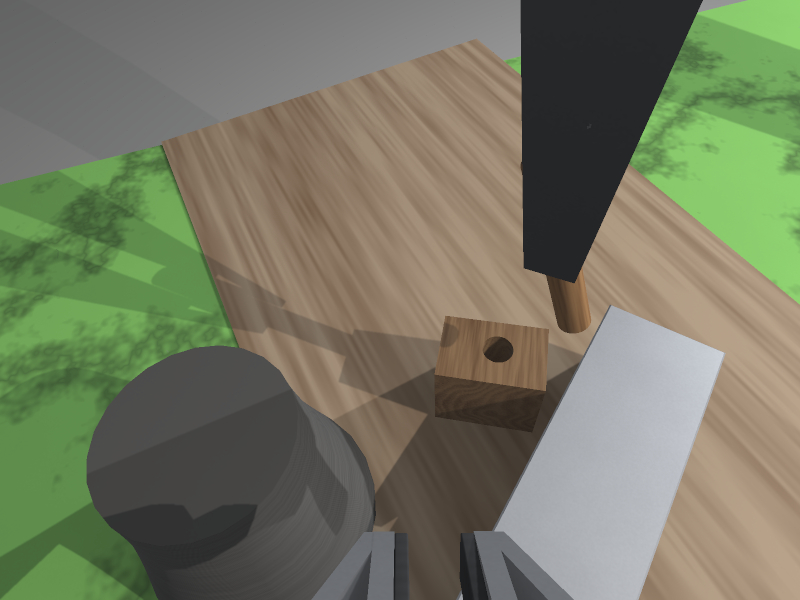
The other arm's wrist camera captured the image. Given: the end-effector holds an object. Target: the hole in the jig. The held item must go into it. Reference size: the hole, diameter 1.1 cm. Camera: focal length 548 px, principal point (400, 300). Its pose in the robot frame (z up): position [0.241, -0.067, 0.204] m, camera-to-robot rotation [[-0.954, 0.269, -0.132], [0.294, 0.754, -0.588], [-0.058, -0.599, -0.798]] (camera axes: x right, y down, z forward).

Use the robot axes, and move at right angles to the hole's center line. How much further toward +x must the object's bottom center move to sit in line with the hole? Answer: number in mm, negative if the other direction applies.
15

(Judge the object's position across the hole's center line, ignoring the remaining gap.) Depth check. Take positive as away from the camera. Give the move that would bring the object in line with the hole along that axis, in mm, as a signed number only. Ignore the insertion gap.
+3

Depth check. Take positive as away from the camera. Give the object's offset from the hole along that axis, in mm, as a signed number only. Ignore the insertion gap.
-3

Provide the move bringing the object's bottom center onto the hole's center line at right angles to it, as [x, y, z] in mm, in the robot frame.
[15.3, -15.5, 0.0]

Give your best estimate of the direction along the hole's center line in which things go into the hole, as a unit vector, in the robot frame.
[0.00, 0.00, -1.00]

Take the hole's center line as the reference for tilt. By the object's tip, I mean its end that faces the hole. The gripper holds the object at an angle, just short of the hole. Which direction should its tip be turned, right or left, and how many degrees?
Left, 19 degrees

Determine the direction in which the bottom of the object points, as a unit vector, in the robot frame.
[-0.23, 0.23, -0.95]

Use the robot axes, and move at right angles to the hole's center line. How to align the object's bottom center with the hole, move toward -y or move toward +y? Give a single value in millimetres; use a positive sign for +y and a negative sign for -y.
-15

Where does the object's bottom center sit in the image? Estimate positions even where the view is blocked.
(574, 322)

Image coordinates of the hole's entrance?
(497, 349)

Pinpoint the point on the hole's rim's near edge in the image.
(494, 362)

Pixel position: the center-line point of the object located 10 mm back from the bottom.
(569, 299)

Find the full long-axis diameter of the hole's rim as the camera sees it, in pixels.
31

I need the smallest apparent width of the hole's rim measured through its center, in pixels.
26

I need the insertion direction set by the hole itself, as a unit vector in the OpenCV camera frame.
[0.06, 0.60, 0.80]

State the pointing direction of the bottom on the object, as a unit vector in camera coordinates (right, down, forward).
[0.34, 0.68, 0.65]

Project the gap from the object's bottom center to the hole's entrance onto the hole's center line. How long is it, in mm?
31 mm

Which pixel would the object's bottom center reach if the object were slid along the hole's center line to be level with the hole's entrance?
(556, 372)

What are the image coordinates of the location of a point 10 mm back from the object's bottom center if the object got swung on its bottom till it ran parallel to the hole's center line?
(581, 302)
